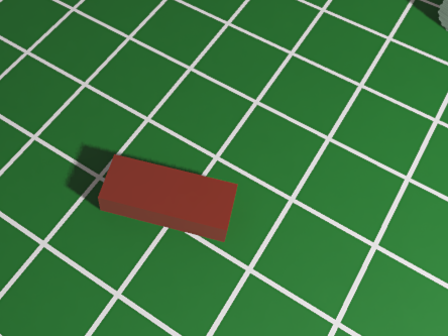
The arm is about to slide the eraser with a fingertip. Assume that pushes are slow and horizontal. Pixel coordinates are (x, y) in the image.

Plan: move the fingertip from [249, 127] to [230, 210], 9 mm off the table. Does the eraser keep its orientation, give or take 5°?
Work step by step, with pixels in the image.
In the image, it goes mostly down.
The center of mass is at [168, 197].
The push's line passes right of the center of mass.
Pushing down, right of the center of mass, turns it clockwise.
Answer: No.
